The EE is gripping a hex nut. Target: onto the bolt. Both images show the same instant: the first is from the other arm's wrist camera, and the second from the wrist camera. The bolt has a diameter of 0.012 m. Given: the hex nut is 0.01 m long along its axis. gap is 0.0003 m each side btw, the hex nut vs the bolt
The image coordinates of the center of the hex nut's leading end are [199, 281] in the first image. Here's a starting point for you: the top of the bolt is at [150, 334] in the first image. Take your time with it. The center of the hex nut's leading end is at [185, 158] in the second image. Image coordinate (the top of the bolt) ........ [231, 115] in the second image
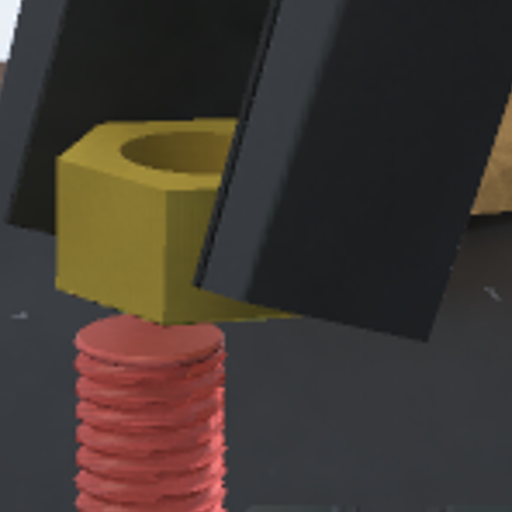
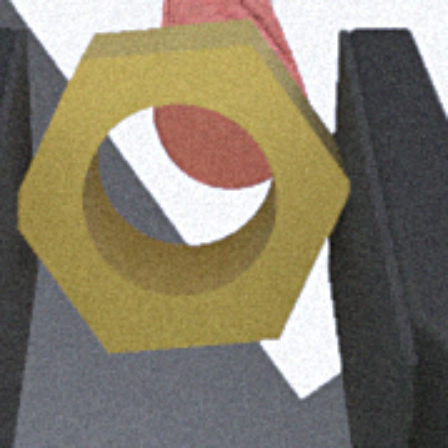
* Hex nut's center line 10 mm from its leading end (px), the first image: [203, 154]
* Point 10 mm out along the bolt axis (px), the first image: [150, 209]
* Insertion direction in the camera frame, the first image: [-0.03, 0.96, 0.27]
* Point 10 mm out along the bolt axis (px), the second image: [236, 150]
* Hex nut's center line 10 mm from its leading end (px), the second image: [179, 199]
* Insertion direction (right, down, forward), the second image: [0.00, -0.06, 1.00]
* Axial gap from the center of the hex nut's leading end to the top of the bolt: 5 mm
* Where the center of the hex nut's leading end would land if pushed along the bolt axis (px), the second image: [185, 141]
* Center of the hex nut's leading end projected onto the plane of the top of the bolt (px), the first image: [199, 339]
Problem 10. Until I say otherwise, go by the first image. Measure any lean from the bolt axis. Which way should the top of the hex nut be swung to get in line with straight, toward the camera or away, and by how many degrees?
Away from the camera, 2°
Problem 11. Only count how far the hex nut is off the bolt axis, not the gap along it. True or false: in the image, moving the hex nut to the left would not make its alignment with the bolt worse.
True
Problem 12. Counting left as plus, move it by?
4 mm
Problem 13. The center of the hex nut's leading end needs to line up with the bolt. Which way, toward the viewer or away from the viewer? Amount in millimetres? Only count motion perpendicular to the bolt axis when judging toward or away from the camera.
Away, 1 mm
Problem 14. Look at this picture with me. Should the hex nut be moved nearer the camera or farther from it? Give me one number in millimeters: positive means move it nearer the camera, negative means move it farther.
-1 mm
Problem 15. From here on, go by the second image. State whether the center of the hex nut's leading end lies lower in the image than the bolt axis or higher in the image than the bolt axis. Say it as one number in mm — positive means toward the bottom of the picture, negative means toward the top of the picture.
+2
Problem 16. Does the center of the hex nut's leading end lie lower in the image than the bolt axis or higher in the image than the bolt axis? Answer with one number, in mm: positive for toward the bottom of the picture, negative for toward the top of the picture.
+2
